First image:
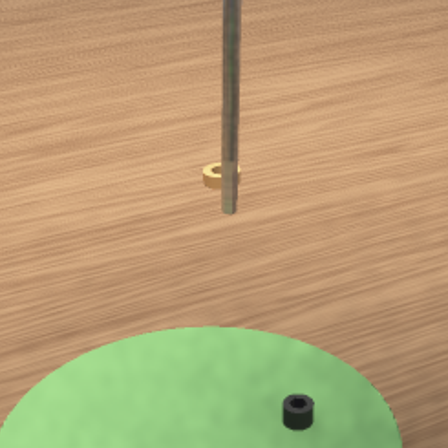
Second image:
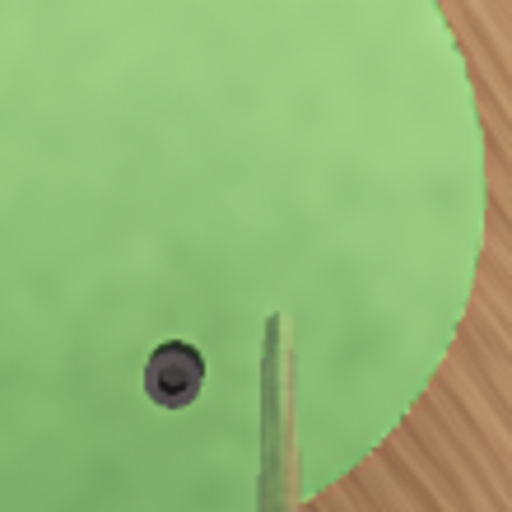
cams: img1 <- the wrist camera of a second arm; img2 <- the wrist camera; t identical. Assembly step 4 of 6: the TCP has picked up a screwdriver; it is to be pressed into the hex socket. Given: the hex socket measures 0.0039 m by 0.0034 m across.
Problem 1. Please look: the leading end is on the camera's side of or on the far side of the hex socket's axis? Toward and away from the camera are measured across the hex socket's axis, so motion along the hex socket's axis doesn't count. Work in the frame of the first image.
Far side

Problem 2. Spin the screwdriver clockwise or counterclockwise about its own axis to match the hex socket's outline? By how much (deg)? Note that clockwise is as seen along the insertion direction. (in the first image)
Unclear from this view: probably between 36 degrees clockwise and 4 degrees counterclockwise. I'd look again from closer, or from another side.

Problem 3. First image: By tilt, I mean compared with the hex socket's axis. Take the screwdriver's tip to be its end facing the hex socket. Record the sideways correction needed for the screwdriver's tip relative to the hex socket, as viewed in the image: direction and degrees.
Right, 3°

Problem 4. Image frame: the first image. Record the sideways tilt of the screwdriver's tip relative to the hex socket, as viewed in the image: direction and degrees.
Left, 3°

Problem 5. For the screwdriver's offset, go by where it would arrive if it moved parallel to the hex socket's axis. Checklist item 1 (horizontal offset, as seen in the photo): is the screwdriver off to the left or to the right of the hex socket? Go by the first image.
Left
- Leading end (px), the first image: (228, 211)
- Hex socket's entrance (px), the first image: (298, 403)
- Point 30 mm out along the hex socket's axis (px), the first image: (302, 273)
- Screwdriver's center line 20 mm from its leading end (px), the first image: (230, 99)
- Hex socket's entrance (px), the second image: (172, 380)
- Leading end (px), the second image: (278, 326)
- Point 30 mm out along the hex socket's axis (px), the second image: (147, 467)
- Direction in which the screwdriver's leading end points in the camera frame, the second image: [-0.01, -0.17, 0.99]
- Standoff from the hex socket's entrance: 35 mm
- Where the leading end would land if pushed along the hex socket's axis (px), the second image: (289, 244)
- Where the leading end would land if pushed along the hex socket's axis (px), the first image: (234, 362)

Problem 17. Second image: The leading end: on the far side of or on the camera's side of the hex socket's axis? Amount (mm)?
18 mm to the camera's side
